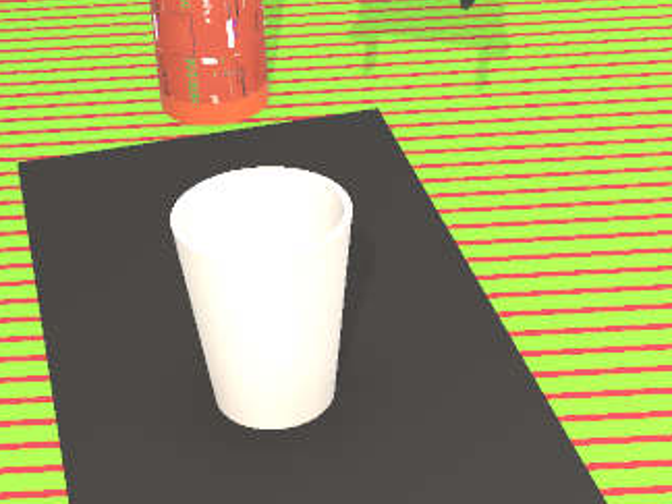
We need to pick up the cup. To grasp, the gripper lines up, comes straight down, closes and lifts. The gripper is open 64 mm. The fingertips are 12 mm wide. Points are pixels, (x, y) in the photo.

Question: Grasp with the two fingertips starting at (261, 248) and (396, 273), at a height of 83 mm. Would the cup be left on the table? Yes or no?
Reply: No
